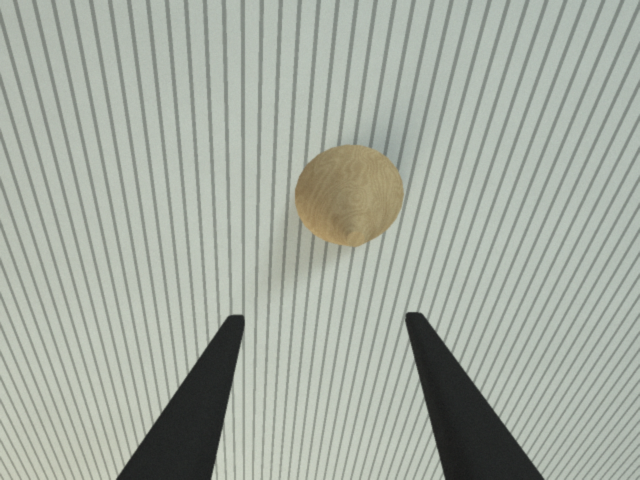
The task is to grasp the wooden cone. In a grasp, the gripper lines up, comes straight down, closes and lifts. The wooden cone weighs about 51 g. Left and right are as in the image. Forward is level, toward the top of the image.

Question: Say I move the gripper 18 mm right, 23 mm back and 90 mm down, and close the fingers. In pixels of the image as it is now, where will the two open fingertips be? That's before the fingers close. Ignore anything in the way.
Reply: (303, 247) and (402, 245)

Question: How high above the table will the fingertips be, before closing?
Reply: 34 mm

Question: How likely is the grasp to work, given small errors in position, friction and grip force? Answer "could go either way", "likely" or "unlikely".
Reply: unlikely

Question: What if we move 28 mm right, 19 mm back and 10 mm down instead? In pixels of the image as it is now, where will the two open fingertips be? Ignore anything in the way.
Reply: (319, 337) and (461, 335)

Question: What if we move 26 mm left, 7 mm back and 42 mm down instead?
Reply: (206, 270) and (331, 268)

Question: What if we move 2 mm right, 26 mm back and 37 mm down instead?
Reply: (266, 309) and (388, 307)

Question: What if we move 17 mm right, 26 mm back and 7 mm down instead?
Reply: (292, 355) and (434, 353)

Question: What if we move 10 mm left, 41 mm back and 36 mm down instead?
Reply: (244, 332) and (362, 331)

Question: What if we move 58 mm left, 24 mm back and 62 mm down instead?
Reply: (162, 276) and (272, 275)

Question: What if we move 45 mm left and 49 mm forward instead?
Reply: (83, 199) and (276, 195)
